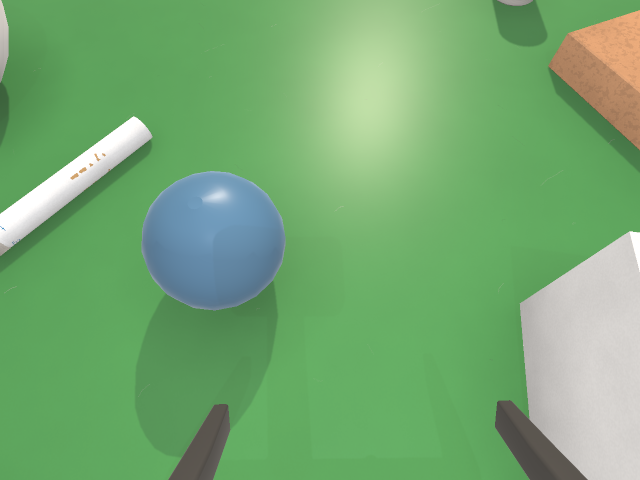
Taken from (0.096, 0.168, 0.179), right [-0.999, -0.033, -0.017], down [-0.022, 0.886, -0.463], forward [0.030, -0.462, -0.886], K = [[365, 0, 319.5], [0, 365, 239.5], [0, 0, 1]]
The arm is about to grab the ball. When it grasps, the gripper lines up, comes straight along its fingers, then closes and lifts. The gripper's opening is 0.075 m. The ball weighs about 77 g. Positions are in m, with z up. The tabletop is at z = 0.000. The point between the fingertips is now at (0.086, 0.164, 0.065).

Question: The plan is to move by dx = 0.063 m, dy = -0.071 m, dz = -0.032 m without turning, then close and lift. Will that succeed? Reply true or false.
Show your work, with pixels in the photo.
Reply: Open fingertips: (132, 241) and (296, 239)
Their height above the table: 0.033 m
Way in: clear.
The fingers overlap it by 0.029 m from their tips.
Width at the pads: 0.061 m
Once gripped, the pads press on it about 15° from head-on.
Weight: about 77 g
Center of mass: (217, 240)
The pads can hold that.
Answer: true

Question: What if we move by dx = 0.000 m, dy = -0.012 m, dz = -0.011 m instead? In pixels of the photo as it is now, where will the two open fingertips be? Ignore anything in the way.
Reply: (242, 376) and (474, 373)

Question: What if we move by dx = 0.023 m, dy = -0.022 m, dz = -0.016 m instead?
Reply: (185, 346) and (398, 343)

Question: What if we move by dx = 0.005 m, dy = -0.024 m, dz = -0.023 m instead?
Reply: (239, 347) and (442, 344)

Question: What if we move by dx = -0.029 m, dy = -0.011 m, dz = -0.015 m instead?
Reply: (331, 384) and (559, 381)

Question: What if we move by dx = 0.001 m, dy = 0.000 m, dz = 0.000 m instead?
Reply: (225, 418) and (492, 414)

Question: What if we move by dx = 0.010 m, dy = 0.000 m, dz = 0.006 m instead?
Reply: (187, 416) and (466, 412)

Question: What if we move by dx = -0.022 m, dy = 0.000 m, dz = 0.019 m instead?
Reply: (301, 419) and (624, 414)
